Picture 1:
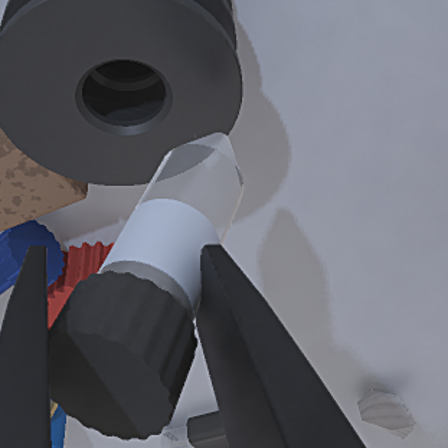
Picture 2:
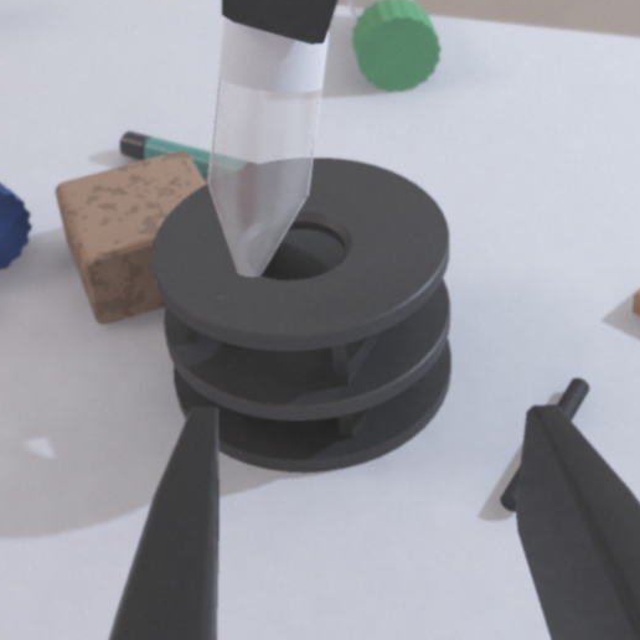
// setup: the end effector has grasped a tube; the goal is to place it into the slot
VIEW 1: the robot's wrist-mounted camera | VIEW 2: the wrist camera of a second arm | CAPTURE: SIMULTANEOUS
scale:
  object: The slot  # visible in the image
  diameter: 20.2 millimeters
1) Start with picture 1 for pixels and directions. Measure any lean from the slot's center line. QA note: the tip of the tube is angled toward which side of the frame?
Right
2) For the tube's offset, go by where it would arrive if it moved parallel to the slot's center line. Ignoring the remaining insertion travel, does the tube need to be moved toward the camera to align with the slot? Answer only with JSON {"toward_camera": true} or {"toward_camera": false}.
{"toward_camera": true}
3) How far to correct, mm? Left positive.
22.0 mm
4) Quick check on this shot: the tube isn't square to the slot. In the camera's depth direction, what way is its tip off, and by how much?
Away from the camera, 9.3°
